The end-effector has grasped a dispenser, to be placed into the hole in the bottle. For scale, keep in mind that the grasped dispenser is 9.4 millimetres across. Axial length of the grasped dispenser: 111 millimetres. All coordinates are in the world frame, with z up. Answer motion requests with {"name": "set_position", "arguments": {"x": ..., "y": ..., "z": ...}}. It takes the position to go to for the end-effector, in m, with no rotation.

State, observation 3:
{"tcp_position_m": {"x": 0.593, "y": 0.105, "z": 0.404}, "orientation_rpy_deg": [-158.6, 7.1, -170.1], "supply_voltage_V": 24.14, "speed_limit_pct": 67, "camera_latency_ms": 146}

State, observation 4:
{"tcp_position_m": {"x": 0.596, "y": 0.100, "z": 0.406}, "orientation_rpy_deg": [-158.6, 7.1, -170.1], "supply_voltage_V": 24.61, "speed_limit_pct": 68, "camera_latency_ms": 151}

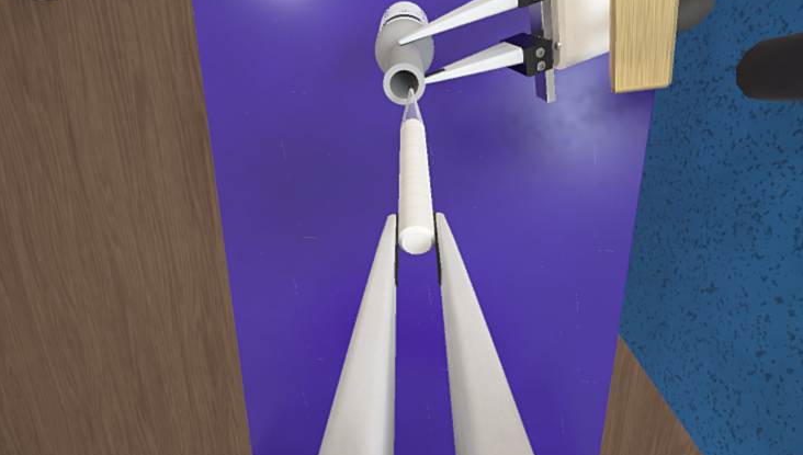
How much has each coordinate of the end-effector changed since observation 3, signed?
{"x": 0.003, "y": -0.005, "z": 0.002}

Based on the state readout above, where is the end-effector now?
{"x": 0.596, "y": 0.100, "z": 0.406}
